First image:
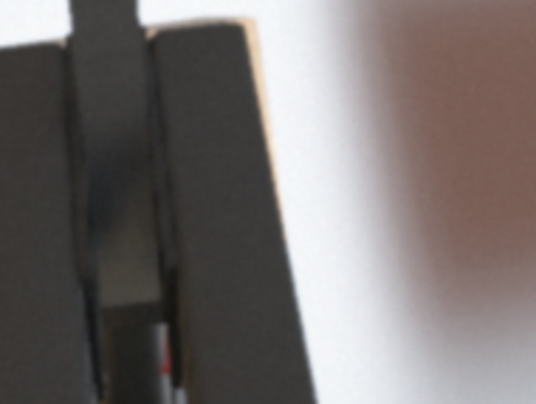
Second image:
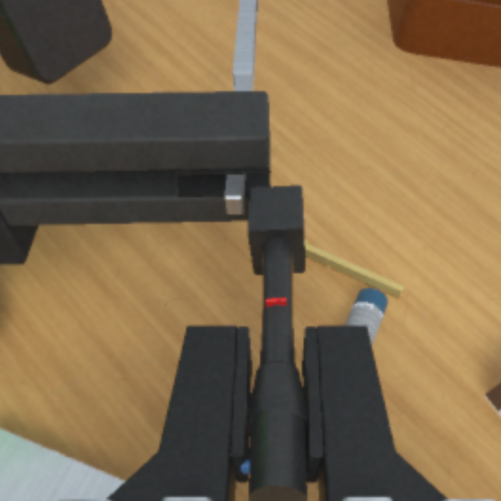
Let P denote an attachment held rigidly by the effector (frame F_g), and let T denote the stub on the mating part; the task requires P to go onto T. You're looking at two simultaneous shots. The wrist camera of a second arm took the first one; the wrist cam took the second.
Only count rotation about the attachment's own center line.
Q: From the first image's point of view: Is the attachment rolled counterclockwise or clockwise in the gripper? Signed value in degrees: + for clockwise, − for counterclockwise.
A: +4
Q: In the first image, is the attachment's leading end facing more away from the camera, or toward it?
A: Toward
